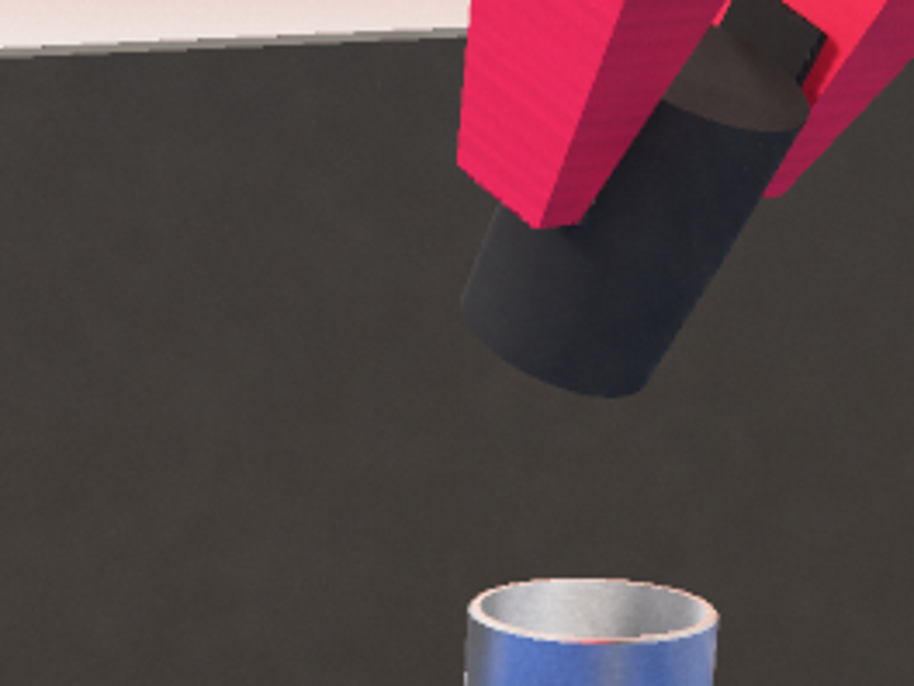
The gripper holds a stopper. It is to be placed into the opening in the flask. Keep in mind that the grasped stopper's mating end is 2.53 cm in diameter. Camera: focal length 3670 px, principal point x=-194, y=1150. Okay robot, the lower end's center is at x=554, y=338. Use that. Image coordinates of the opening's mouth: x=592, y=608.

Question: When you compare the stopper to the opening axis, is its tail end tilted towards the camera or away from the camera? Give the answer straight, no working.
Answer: towards
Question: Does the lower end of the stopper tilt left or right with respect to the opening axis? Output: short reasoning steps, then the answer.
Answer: Lower end at x=554, y=338
30 mm back along its center line: x=674, y=100
If it were straight, that would be at x=571, y=61
The difference has a component of 105.6 px right
At about 9.48 px/mm, that's 105.6 / 9.48 = 11.1 mm
Its tail end leans asin(11.1 / 30) = 22° that way, so its lower end points left
=> left
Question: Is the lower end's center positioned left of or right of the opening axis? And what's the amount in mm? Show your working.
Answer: Lower end at x=554, y=338, opening at x=592, y=608
Gap along the axis ≈ 31.0 mm
Pushed straight in, it lands at x=537, y=609
Its miss has a component of 55.3 px left
Scale that way ≈ 8.84 px/mm
Offset = 55.3 / 8.84 = 6.3 mm
=> left, 6.3 mm
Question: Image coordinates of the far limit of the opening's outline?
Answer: x=593, y=580
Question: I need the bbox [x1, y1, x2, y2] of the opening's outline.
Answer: [479, 580, 707, 637]
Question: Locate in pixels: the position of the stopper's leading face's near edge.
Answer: x=541, y=380
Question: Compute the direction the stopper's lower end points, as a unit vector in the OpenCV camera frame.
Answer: [-0.30, 0.71, 0.64]
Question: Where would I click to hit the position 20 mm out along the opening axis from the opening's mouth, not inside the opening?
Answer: x=604, y=435
